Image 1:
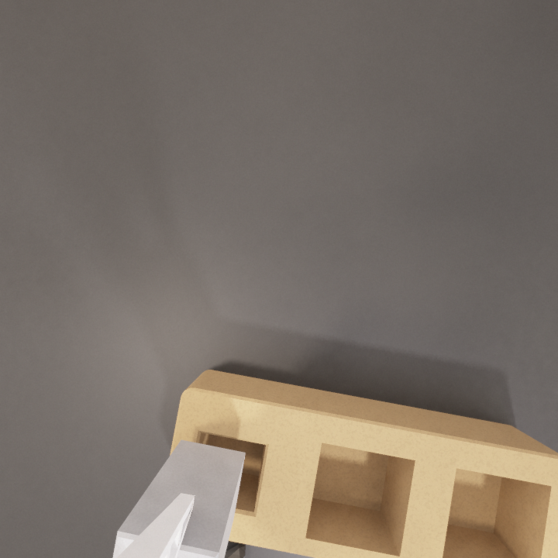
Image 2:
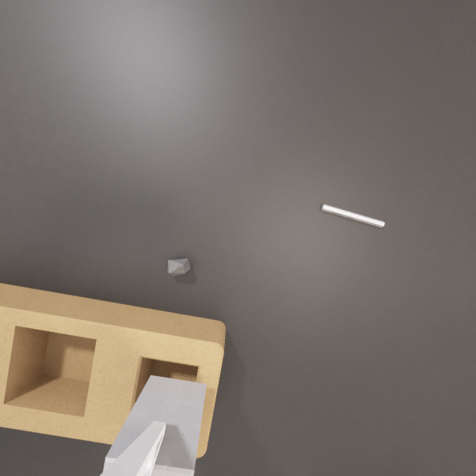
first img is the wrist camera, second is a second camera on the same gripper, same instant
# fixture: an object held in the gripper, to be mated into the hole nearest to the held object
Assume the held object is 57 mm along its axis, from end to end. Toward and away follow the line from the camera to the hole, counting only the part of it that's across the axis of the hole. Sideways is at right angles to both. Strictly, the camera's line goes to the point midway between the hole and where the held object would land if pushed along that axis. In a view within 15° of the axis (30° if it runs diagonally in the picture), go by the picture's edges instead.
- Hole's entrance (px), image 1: (226, 473)
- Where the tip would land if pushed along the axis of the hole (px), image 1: (212, 466)
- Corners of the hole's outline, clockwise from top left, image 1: (200, 433), (265, 446), (253, 513), (187, 501)
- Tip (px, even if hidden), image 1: (207, 477)
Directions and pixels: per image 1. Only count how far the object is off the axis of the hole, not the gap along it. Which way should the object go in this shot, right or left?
It should go right.
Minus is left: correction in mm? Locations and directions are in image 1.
8.0 mm
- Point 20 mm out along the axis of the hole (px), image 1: (218, 499)
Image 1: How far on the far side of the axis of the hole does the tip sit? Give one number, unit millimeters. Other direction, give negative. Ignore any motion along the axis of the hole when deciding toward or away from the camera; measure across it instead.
-0.5
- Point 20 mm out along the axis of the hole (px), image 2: (155, 414)
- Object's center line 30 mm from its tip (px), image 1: (187, 525)
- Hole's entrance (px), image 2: (165, 390)
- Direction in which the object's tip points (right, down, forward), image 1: [0.04, 0.01, 1.00]
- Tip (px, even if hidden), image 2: (174, 406)
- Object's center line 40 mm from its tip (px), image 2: (155, 467)
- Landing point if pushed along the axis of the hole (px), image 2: (177, 396)
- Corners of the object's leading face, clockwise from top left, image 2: (152, 376), (204, 384), (195, 436), (143, 428)
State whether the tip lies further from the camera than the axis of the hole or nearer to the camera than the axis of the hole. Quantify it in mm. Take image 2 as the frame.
Further, 0.3 mm
